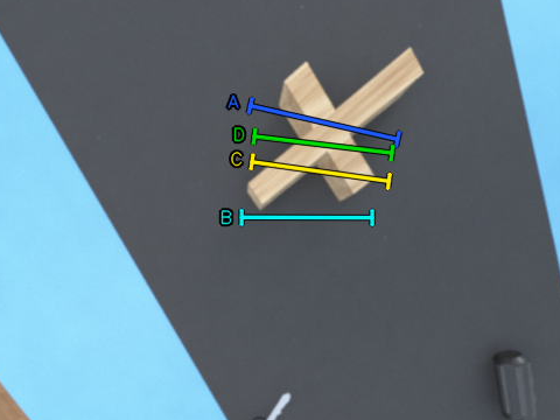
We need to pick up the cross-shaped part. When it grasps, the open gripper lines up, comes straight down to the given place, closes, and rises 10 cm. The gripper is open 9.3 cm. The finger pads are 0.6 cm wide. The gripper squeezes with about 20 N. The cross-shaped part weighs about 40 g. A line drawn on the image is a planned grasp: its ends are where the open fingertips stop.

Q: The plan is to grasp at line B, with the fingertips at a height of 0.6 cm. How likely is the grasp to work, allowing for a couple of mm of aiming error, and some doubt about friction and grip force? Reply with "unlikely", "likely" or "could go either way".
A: unlikely
